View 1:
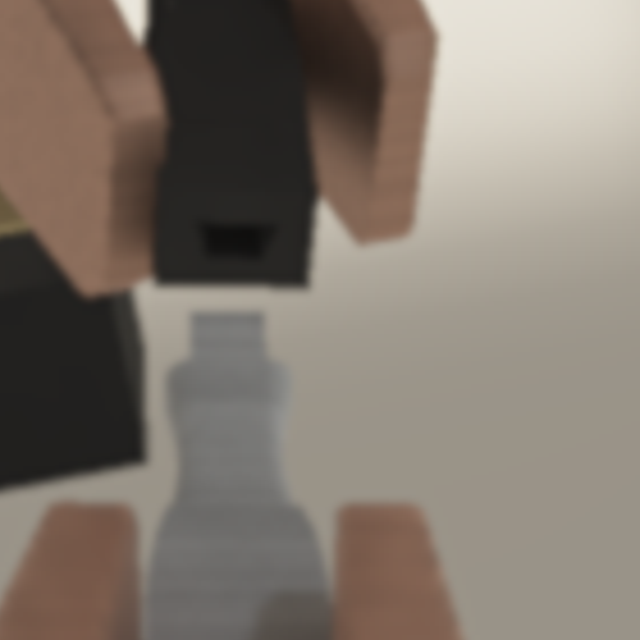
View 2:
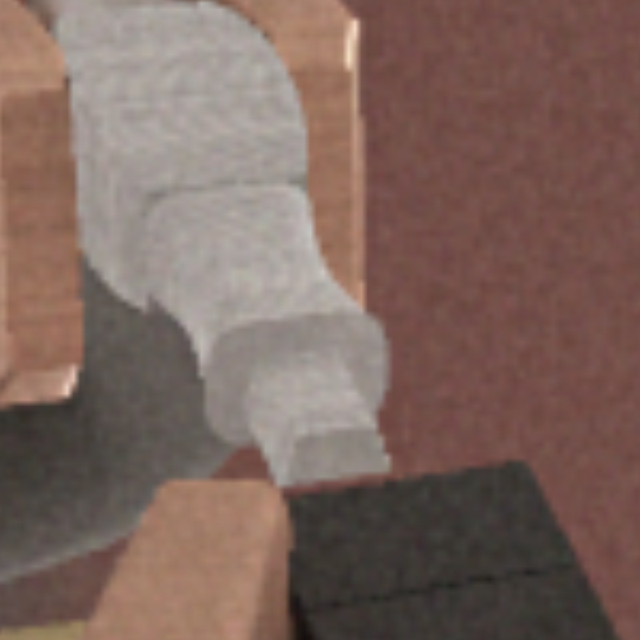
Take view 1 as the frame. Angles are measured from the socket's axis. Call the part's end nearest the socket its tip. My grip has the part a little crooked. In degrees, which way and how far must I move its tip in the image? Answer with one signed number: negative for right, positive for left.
2°
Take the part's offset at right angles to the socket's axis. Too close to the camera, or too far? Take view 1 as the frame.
Too far.
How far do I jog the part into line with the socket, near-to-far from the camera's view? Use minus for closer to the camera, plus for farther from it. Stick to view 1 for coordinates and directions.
-1.1 mm
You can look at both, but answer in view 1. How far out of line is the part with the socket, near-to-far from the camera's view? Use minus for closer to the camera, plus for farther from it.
+1.1 mm
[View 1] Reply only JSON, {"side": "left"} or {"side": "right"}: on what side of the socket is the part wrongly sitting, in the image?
{"side": "left"}
